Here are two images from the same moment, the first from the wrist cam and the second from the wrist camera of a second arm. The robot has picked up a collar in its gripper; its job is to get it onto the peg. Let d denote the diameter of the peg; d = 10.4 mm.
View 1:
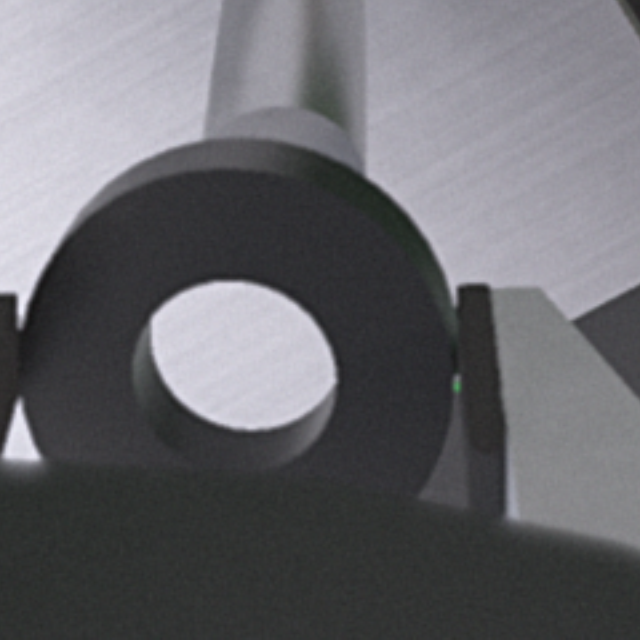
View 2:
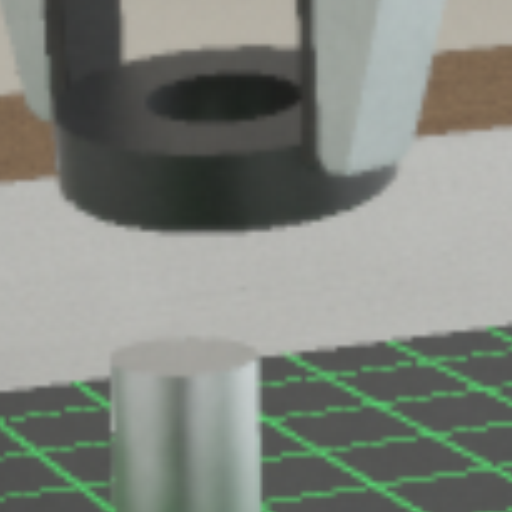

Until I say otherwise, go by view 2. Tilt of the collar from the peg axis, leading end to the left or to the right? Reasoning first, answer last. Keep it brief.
Leading end at [228, 174]
10 mm back along its center line: [220, 34]
If it were straight, that would be at [225, 30]
The difference has a component of 5.1 px to the left
At about 14.78 px/mm, that's 5.1 / 14.78 = 0.3 mm
Its tail end leans asin(0.3 / 10) = 2° that way, so its leading end points to the right
So: Right

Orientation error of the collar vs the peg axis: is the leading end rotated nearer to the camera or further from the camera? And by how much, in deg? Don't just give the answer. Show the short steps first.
If it were straight, the collar would be seen about 79° from end-on
It's seen about 71° from end-on
Its tail end leans 79 - 71 = 8° nearer to the camera, so its leading end points further from the camera
So: Further, 8°

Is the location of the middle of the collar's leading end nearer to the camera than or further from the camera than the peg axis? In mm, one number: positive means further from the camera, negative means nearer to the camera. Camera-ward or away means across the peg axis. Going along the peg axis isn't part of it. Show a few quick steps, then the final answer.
View 2: leading end at [228, 174], peg at [183, 356]
View 1: leading end at [248, 337], peg at [281, 185]
Let g be the gap along the axis, d the offset away from view 2's camera, and s the offset to the right in view 2
s ≈ 3.4 mm
In view 2 it looks 12.4 mm out along the axis: 0.97 g + 0.26 d = 12.4
In view 1 it looks -1.2 mm across the axis (right is positive): 0.81 d - 0.59 s = -1.2
Solving: g = 12.5 mm, d = 1.0 mm
So: 1.0

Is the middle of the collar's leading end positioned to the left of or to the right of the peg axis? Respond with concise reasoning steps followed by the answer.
Leading end at [228, 174], peg at [183, 356]
Gap along the axis ≈ 12.6 mm
Pushed straight on, it lands at [232, 351]
Its miss has a component of 48.9 px to the right
Scale that way ≈ 14.32 px/mm
Offset = 48.9 / 14.32 = 3.4 mm
So: Right
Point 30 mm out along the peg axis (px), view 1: [261, 460]
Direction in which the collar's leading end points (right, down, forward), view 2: [0.07, 0.92, 0.39]
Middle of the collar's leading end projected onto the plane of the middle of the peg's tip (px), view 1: [257, 233]
